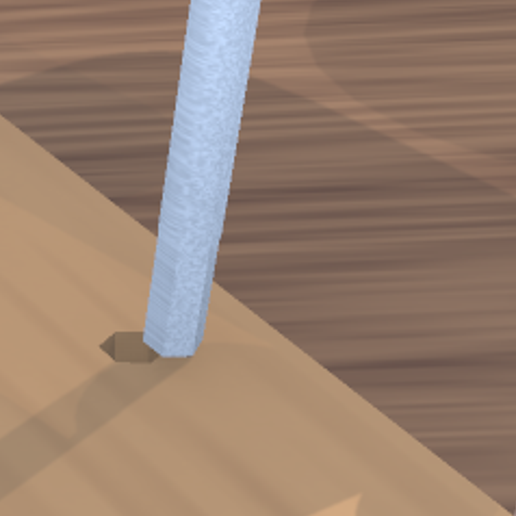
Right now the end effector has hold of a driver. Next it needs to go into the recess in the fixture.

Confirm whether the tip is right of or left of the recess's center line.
right

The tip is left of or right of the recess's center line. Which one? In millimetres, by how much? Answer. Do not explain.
2.8 mm right

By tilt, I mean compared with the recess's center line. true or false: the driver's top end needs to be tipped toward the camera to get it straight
false

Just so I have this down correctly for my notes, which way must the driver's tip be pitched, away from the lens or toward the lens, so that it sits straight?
Toward

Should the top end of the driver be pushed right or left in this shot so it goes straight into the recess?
Left.

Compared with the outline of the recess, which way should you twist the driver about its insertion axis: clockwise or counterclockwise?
Twist it clockwise.

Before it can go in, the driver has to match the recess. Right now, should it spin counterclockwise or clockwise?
clockwise
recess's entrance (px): (133, 347)
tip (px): (172, 343)
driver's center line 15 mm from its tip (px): (199, 171)
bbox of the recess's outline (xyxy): [100, 331, 166, 362]
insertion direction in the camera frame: [0.05, 0.84, 0.55]
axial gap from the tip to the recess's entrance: 0.4 mm
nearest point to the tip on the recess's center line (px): (133, 342)
